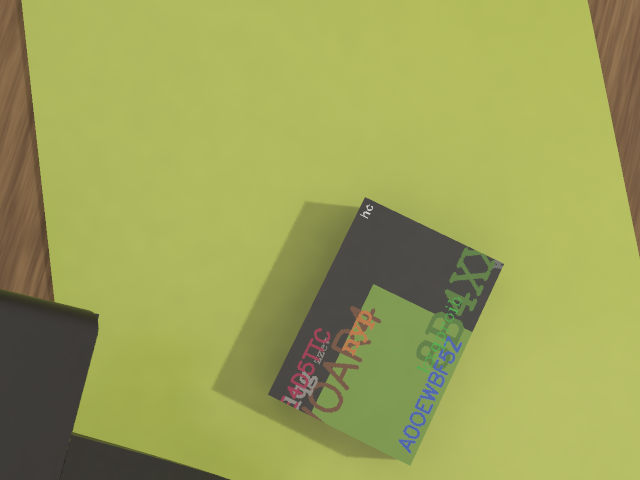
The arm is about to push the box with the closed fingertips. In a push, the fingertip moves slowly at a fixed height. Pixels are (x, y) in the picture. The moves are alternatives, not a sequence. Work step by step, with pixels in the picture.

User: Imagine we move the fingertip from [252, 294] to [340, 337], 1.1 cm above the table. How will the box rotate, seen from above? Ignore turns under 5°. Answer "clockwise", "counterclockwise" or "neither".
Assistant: Center of mass: [385, 330]
Looking along the push, its line passes 0.9 cm right of the center of mass.
Pushing on the right turns it counterclockwise.
Answer: counterclockwise

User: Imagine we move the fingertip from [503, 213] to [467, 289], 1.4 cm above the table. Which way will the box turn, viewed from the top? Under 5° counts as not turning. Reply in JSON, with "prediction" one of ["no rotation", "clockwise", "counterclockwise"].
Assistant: Center of mass: [385, 330]
Looking along the push, its line passes 1.9 cm left of the center of mass.
Pushing on the left turns it clockwise.
Answer: {"prediction": "clockwise"}

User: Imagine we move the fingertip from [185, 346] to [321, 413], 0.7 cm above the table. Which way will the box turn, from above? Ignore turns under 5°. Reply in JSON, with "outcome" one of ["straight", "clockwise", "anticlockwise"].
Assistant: Center of mass: [385, 330]
Looking along the push, its line passes 3.5 cm right of the center of mass.
Pushing on the right turns it counterclockwise.
Answer: {"outcome": "anticlockwise"}

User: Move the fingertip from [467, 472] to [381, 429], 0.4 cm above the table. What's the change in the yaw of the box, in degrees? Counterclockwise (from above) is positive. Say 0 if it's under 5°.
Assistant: Center of mass: [385, 330]
Looking along the push, its line passes 3.1 cm left of the center of mass.
Pushing on the left turns it clockwise.
Answer: -32

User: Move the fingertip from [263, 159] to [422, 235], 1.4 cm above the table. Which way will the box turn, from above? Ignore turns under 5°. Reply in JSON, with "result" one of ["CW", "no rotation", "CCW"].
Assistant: Center of mass: [385, 330]
Looking along the push, its line passes 3.5 cm left of the center of mass.
Pushing on the left turns it clockwise.
Answer: {"result": "CW"}
